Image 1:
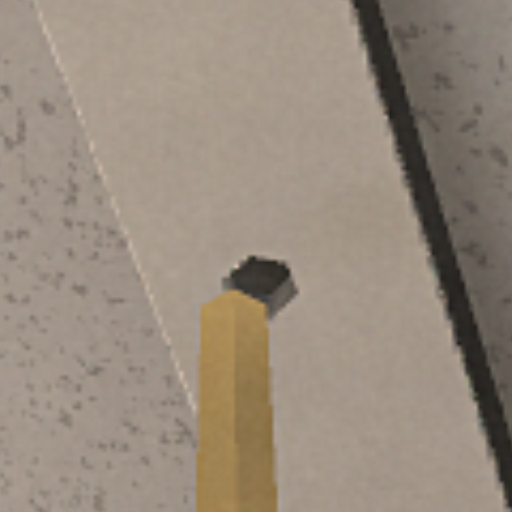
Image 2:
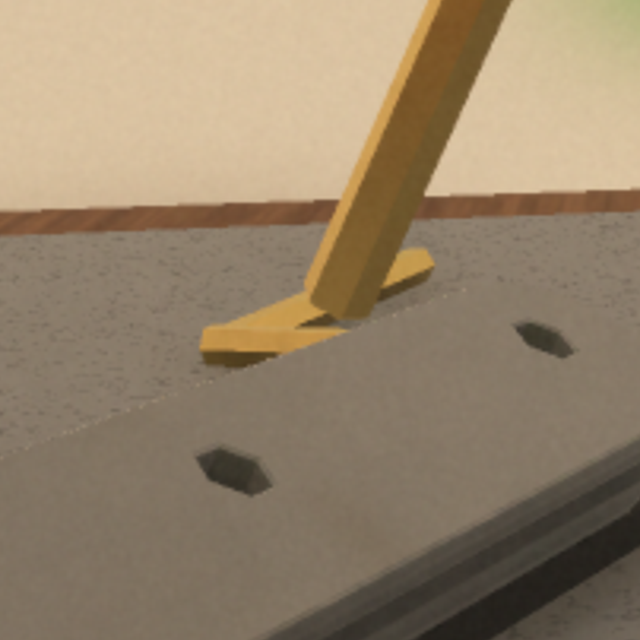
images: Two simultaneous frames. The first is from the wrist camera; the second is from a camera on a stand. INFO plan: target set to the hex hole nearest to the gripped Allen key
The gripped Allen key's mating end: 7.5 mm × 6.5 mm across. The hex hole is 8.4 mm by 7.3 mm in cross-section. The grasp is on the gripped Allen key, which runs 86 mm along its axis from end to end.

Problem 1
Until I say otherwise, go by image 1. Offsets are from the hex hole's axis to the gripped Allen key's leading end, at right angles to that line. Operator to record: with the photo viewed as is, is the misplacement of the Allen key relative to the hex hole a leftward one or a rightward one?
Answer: Leftward

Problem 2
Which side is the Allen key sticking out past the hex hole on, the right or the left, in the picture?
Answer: left

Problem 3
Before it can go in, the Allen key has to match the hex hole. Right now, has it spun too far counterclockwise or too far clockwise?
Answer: clockwise

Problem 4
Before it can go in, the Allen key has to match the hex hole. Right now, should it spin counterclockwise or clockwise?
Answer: counterclockwise

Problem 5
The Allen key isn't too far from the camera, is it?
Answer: No, it isn't.

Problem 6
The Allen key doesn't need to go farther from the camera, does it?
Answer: Yes, it does.
